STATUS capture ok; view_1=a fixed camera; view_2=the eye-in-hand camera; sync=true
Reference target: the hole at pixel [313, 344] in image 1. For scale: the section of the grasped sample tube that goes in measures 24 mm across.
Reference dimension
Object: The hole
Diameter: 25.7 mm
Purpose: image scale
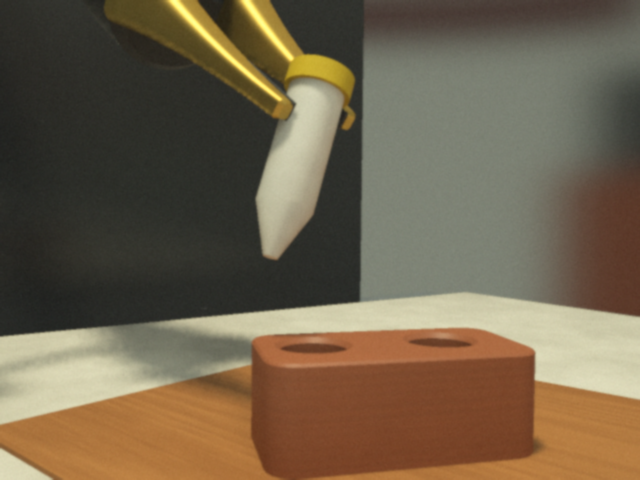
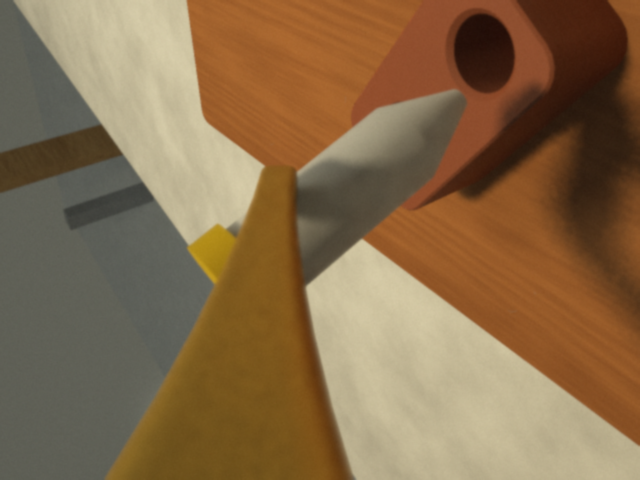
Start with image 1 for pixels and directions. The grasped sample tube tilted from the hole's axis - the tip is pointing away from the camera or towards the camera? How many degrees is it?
Towards, 15.7 deg
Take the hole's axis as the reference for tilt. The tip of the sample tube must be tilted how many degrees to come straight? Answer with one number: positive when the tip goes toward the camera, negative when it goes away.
-15.7°
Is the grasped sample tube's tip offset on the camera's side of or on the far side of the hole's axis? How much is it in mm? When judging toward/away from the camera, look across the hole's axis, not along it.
Far side, 13.9 mm
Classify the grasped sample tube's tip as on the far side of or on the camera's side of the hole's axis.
Far side
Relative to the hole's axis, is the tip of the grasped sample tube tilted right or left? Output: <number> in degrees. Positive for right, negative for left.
-14.6
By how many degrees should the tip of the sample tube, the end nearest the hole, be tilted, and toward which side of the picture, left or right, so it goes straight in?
14.6° to the right
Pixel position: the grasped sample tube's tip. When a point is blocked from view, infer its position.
[270, 256]
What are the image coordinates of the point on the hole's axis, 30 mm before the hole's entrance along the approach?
[314, 266]
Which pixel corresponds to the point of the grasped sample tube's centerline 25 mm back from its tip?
[286, 198]
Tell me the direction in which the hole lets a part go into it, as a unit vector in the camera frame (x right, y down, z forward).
[-0.01, 1.00, 0.04]
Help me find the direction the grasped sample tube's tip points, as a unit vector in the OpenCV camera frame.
[-0.25, 0.94, -0.23]
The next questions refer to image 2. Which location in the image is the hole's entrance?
[478, 55]
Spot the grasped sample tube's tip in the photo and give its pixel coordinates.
[459, 98]
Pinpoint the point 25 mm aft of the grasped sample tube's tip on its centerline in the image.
[393, 152]
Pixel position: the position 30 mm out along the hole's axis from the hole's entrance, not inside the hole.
[410, 77]
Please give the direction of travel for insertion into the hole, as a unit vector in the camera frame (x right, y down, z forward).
[0.81, -0.36, 0.47]
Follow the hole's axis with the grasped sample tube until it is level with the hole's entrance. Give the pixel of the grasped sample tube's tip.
[534, 71]
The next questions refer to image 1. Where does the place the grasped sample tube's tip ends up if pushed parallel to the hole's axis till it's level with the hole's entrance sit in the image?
[269, 337]
